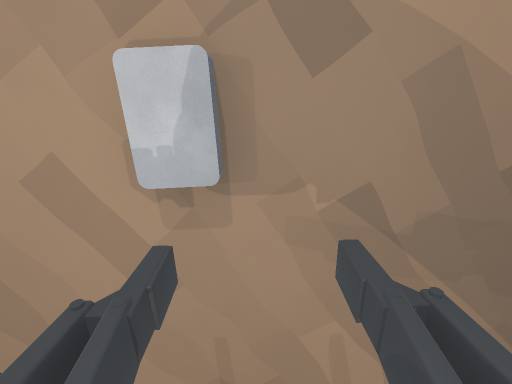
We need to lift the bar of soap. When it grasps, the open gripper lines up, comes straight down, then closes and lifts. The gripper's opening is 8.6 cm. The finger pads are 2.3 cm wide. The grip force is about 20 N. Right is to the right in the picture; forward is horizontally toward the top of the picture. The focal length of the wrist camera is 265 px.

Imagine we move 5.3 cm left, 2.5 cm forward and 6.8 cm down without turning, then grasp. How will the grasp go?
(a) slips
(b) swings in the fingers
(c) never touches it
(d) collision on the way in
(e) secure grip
e
